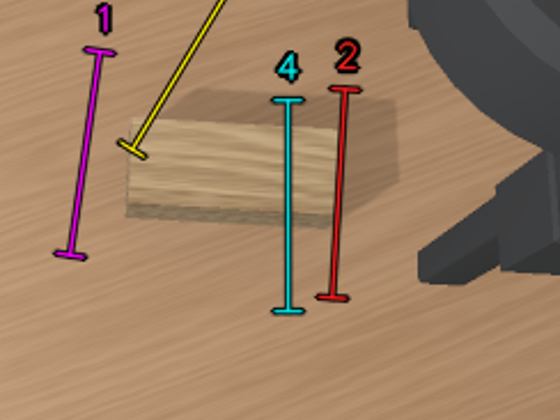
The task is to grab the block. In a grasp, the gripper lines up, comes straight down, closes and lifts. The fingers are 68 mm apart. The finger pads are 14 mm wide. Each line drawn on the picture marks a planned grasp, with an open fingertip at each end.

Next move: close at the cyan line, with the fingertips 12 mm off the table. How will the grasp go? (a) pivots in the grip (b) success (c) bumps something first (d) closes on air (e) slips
b
